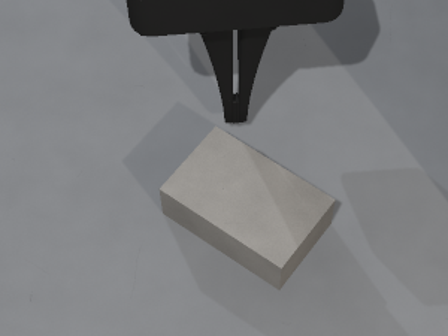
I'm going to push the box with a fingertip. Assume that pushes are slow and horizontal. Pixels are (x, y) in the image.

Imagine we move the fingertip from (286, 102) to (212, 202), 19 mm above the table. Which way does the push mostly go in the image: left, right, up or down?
down

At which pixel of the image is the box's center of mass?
(247, 206)

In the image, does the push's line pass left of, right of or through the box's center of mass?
Left of it

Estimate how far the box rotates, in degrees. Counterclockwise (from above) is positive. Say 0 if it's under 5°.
39
